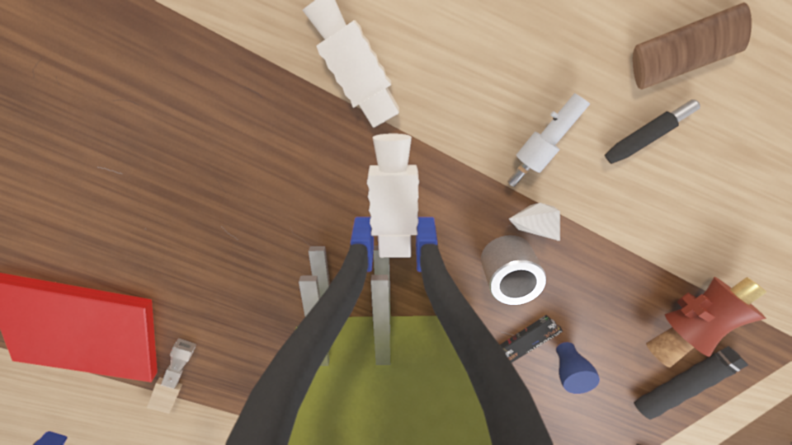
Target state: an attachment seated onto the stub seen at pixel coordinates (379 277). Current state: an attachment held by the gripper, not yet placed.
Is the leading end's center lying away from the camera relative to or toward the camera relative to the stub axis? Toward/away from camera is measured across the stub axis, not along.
toward

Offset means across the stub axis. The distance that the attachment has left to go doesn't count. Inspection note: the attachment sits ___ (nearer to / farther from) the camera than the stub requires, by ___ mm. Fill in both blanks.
Nearer to, 5.1 mm

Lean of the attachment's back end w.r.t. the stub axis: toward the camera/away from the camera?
toward

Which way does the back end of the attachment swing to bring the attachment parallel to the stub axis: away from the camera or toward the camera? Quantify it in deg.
away, 6°

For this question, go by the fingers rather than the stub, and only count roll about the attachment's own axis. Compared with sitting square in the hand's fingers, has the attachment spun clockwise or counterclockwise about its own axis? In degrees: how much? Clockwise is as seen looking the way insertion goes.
0°

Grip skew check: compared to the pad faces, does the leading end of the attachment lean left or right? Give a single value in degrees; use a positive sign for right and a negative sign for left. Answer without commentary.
0
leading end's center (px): (395, 250)
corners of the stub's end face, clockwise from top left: (371, 274), (388, 274), (388, 280), (371, 280)
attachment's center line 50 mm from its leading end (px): (392, 143)
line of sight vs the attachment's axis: 48°
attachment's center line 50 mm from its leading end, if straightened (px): (393, 137)
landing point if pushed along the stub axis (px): (395, 284)
